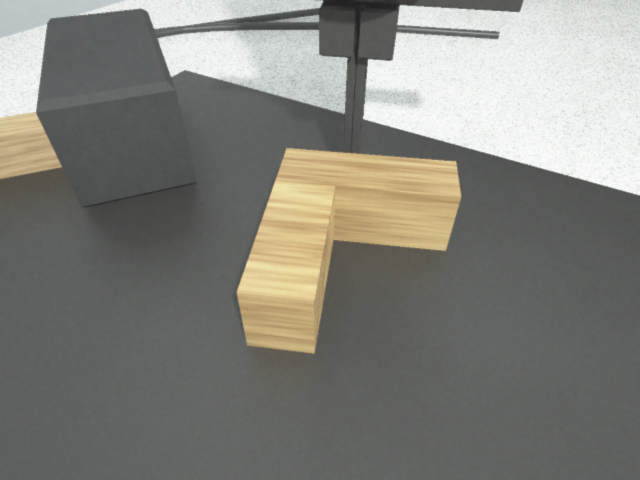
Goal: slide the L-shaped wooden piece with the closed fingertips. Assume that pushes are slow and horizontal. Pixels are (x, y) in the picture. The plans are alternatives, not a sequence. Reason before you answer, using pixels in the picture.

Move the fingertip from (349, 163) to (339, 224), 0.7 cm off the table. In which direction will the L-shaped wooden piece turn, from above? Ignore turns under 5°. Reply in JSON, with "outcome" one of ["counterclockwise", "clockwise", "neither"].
Center of mass: (336, 224)
Looking along the push, its line passes 0.1 cm left of the center of mass.
That leaves almost no lever to turn it.
Answer: {"outcome": "neither"}

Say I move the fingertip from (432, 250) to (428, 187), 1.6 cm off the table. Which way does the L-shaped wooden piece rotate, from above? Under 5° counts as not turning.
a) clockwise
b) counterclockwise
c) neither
Center of mass: (336, 224)
Looking along the push, its line passes 3.8 cm right of the center of mass.
Pushing on the right turns it counterclockwise.
Answer: b

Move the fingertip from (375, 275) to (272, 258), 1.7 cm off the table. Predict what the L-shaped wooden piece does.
Center of mass: (336, 224)
Looking along the push, its line passes 2.6 cm left of the center of mass.
Pushing on the left turns it clockwise.
Answer: It slides, and turns clockwise by about 25° (seen from above).
